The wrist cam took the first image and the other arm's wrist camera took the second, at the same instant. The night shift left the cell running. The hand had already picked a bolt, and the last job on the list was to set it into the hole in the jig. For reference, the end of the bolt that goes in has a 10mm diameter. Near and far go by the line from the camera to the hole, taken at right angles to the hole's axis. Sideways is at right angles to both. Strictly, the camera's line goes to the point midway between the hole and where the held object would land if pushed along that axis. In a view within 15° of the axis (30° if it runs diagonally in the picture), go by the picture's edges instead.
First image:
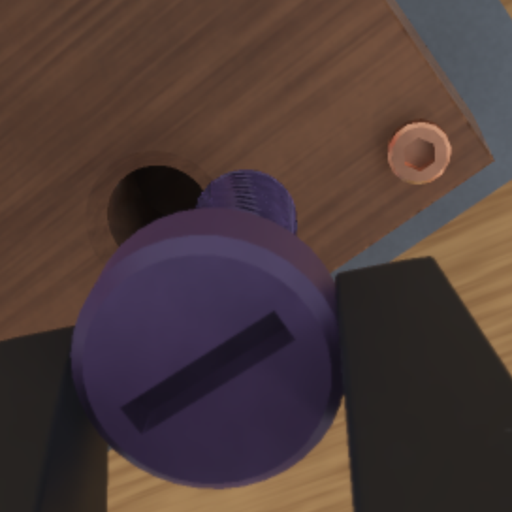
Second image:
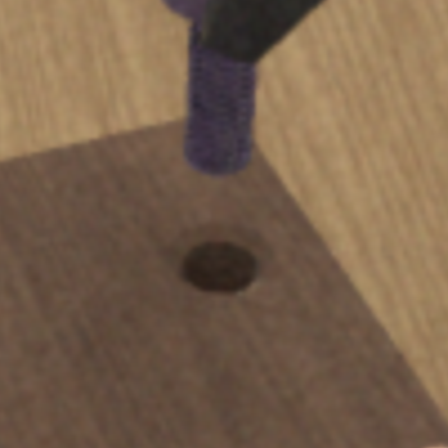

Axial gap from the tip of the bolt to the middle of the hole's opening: 9.7 mm
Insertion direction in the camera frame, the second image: [0.03, 0.75, 0.66]
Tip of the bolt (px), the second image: (217, 156)
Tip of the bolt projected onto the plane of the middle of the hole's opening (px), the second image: (214, 207)
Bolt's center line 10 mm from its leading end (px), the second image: (220, 101)
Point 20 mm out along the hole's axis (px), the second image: (228, 148)
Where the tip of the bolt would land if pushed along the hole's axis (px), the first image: (253, 191)
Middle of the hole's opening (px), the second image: (221, 257)
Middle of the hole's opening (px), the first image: (156, 222)

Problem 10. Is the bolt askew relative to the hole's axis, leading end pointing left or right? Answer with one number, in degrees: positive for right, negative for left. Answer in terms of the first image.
0
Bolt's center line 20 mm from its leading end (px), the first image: (228, 289)

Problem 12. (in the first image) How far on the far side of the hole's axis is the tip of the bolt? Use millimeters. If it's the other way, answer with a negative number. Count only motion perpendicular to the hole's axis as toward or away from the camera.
-7.1

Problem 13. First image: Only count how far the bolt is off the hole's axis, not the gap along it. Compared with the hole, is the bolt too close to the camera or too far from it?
Too close
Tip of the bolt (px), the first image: (246, 217)
